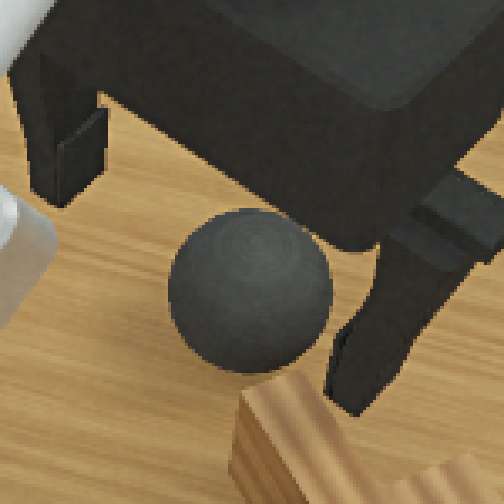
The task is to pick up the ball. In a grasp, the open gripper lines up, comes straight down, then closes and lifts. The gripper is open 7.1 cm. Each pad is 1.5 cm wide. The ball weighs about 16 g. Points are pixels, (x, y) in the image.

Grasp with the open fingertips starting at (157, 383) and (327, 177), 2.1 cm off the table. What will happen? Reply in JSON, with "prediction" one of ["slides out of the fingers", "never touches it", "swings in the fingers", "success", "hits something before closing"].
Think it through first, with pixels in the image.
Way in: clear.
The fingers overlap it by 1.6 cm from their tips.
Width at the pads: 3.5 cm
Once gripped, the pads press on it about 10° from head-on.
Weight: about 16 g
Center of mass: (250, 291), 0.2 cm horizontally from the middle of where it's gripped
The pads can hold that.
Answer: {"prediction": "success"}
